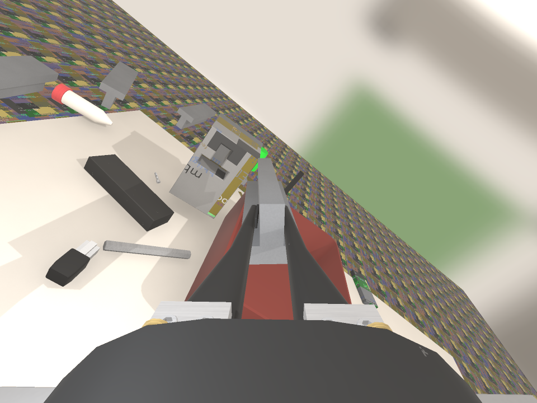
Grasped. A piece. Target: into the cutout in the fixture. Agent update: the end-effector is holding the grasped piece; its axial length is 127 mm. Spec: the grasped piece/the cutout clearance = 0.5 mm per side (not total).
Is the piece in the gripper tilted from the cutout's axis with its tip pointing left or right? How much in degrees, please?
right, 0.1°
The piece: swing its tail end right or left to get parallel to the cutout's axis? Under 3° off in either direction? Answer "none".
none
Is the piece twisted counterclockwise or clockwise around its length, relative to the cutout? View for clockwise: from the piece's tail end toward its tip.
counterclockwise
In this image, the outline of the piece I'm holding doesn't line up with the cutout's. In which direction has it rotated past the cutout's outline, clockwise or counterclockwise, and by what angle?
Counterclockwise, 36.1°.
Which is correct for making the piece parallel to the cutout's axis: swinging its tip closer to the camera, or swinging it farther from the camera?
closer
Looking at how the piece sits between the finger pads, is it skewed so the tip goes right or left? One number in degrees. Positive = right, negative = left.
-3.1
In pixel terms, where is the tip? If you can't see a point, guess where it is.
(264, 175)
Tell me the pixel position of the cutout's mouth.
(218, 159)
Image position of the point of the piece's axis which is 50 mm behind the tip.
(266, 190)
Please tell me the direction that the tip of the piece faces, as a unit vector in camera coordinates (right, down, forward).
[-0.05, -0.31, 0.95]
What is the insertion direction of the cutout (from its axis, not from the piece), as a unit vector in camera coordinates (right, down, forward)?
[0.01, -0.48, 0.88]
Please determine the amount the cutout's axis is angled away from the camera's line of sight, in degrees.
23.2°
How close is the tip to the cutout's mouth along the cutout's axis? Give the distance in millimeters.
Can't tell exactly from this far: probably 24 to 54 mm. A closer look would help.
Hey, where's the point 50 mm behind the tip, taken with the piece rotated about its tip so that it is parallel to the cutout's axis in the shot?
(262, 201)
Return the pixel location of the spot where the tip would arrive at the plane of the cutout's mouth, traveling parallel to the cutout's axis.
(265, 162)
